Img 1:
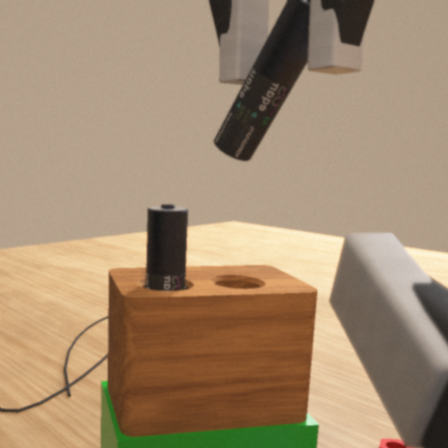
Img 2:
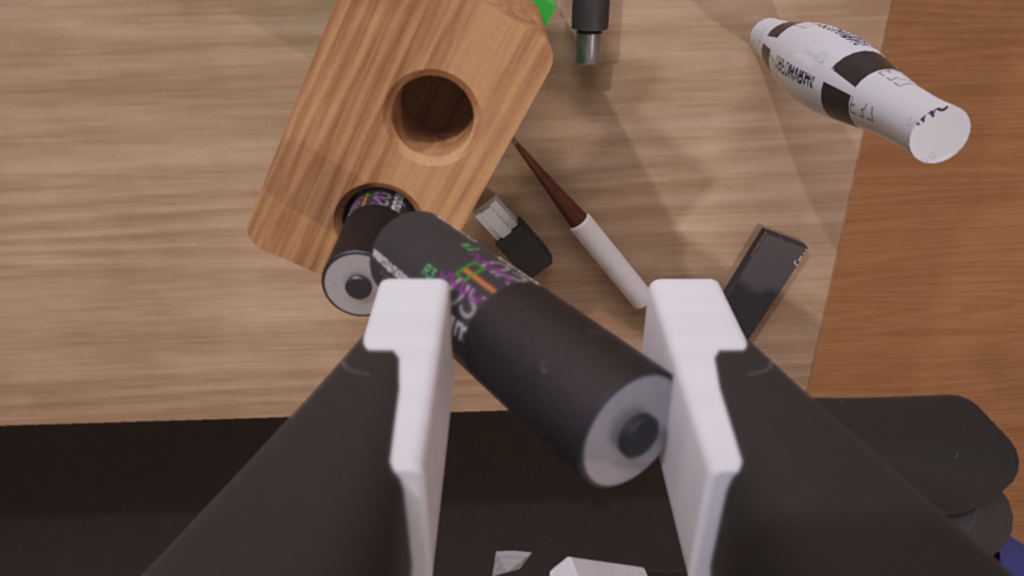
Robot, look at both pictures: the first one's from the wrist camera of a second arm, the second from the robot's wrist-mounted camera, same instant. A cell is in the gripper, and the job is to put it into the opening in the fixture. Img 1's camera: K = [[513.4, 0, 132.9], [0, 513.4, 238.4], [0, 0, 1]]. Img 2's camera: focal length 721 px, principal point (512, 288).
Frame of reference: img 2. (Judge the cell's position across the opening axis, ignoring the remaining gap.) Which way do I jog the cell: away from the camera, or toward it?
toward
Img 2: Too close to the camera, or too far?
Too far.
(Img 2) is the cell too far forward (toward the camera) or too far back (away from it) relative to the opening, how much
too far back, 6.8 mm
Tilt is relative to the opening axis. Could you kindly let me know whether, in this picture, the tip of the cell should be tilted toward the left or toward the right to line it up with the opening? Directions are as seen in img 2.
The tip should be tilted toward the right.
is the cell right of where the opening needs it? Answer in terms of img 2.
yes
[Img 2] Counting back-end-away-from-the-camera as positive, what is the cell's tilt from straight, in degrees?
-11.2 degrees
